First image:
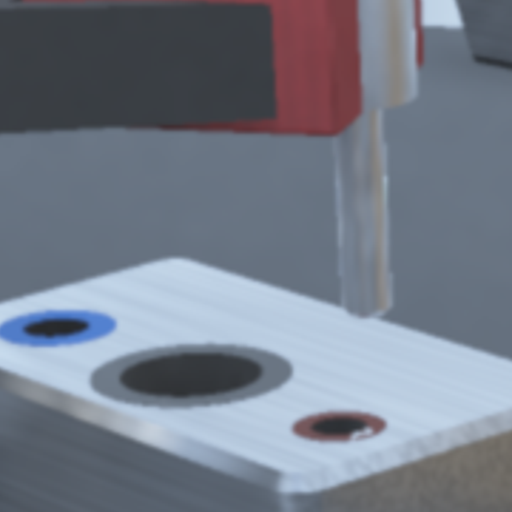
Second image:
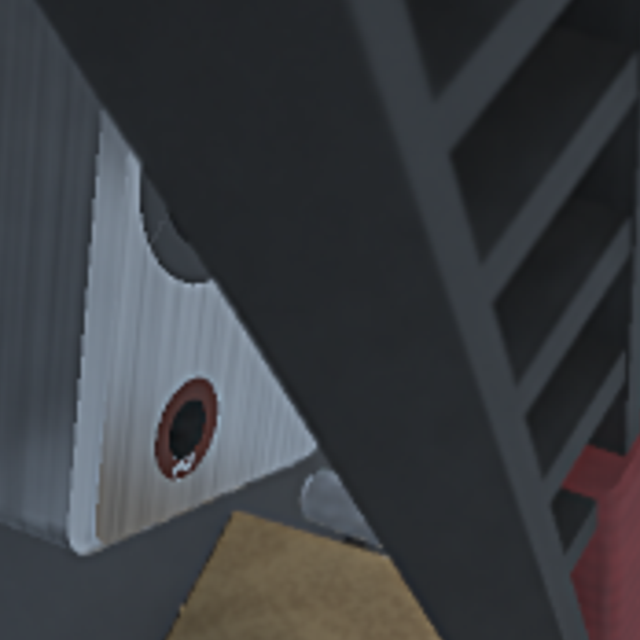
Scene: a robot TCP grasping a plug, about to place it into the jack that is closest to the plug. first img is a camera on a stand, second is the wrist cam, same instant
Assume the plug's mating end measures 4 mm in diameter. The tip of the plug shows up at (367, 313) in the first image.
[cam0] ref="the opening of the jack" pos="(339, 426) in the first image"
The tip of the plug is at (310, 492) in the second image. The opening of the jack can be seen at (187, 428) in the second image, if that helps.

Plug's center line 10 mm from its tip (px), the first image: (361, 193)
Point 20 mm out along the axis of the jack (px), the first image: (327, 189)
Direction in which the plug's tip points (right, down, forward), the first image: [0.06, 0.97, 0.25]
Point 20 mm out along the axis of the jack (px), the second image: (428, 515)
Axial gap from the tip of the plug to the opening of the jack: 9.7 mm
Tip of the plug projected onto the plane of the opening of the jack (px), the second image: (197, 451)
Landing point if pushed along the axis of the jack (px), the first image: (372, 427)
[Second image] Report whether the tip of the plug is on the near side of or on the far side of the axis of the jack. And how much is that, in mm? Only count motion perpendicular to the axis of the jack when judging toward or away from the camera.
Far side, 2.4 mm
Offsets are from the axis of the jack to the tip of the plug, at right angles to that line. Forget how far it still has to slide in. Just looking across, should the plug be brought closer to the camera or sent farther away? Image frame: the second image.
closer
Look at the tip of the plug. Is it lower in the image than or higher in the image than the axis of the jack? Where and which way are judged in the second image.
Lower
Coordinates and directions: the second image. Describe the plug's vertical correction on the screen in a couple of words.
Move it up
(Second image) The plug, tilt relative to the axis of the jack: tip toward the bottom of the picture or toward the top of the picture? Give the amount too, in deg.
0 degrees
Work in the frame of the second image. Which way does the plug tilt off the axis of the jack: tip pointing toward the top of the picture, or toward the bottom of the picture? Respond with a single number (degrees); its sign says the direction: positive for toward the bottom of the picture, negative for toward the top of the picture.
0
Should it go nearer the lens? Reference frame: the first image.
No
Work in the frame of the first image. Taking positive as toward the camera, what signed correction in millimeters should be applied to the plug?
-0.6 mm
